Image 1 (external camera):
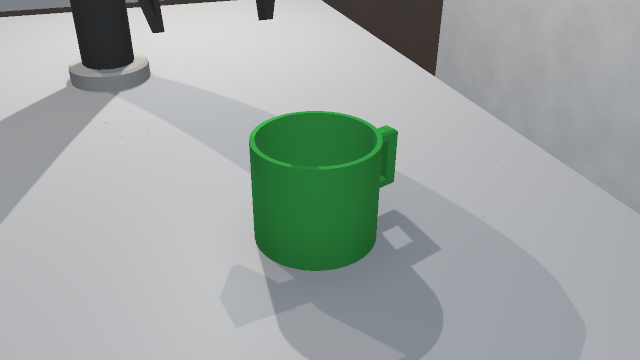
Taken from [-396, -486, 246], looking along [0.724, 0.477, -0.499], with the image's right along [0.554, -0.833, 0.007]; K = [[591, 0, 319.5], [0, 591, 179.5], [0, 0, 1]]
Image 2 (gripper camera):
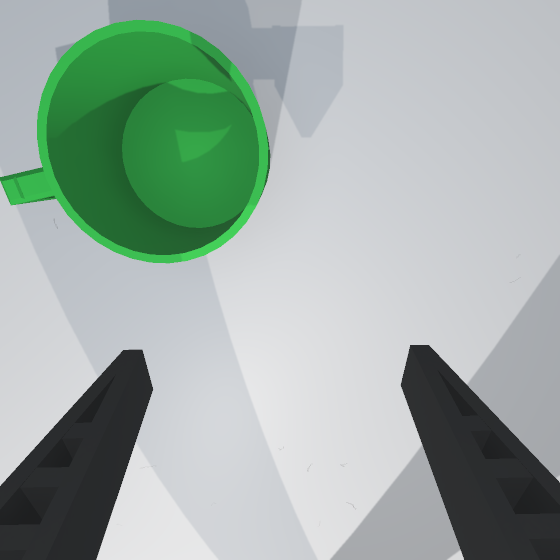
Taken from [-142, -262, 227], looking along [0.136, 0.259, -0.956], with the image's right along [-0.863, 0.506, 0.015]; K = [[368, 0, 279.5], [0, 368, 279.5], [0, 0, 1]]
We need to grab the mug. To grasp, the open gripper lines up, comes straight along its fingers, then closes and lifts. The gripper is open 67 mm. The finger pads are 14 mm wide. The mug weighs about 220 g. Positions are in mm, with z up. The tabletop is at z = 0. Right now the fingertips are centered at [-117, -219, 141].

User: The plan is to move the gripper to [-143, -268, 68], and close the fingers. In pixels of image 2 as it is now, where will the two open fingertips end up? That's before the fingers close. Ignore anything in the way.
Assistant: [187, 152] and [352, 151]

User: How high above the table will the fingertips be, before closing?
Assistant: 68 mm

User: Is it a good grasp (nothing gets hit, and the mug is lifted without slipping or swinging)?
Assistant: Yes

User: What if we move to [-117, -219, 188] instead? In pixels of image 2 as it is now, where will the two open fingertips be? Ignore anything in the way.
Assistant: [37, 547] and [518, 537]

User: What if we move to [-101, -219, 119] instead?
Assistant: [132, 355] and [338, 351]
